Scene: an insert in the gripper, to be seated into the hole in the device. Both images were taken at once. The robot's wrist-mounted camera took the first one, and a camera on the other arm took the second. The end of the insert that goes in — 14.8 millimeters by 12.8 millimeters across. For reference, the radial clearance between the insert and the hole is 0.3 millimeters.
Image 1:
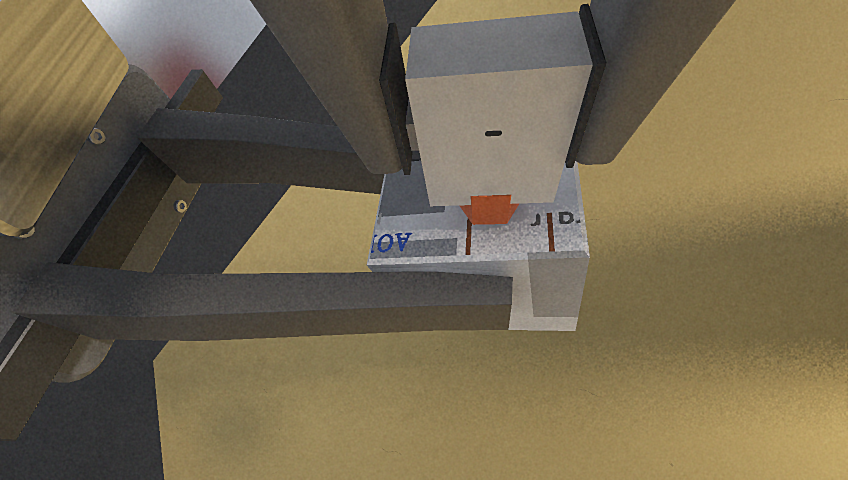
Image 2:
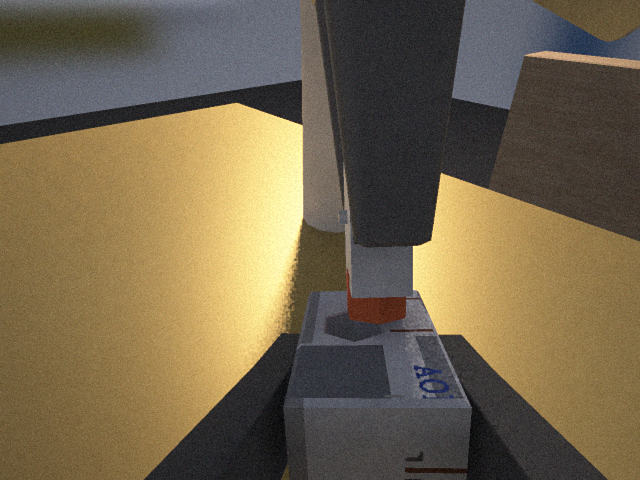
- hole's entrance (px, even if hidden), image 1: (485, 189)
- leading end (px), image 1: (488, 201)
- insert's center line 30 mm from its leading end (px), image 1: (492, 87)
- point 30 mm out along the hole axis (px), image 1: (460, 80)
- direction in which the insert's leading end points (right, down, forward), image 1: [0.12, 0.50, 0.86]
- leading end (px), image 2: (375, 314)
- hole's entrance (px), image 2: (354, 324)
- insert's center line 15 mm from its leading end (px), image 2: (374, 251)
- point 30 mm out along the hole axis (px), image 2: (351, 196)
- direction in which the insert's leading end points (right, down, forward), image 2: [0.03, 0.99, 0.13]
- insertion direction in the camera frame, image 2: [0.04, 0.96, 0.28]
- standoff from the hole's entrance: 2 mm
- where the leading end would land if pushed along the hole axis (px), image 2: (375, 321)
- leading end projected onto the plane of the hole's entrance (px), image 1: (489, 206)
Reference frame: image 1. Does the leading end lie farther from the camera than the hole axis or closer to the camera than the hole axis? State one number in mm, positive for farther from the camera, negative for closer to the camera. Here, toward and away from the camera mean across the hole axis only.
-5
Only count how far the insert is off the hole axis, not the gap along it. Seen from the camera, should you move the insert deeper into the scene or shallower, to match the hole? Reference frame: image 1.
Deeper
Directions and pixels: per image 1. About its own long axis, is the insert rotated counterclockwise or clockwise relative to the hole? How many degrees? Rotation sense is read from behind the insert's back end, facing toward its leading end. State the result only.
counterclockwise, 3°
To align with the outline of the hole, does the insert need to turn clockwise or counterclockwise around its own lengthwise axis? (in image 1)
clockwise
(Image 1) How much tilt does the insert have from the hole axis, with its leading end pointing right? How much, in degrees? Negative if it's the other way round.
-8
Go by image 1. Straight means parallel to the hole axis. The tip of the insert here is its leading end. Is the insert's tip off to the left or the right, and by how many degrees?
The left, 8°
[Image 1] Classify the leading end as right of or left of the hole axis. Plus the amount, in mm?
0 mm
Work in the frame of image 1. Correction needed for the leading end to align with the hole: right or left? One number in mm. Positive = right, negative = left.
0
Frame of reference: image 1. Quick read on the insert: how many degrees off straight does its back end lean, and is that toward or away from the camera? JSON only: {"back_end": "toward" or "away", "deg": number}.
{"back_end": "toward", "deg": 2}
